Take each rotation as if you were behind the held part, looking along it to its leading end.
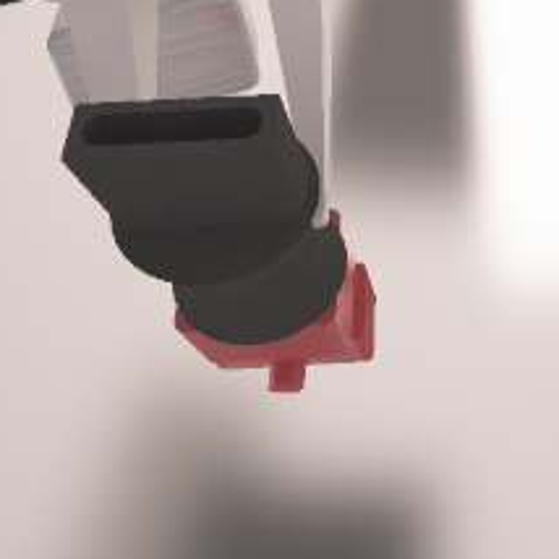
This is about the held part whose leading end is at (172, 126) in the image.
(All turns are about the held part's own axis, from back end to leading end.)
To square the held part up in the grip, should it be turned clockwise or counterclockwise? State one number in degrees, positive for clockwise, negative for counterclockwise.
14.1

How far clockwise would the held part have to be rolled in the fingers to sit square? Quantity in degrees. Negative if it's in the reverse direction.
14.1
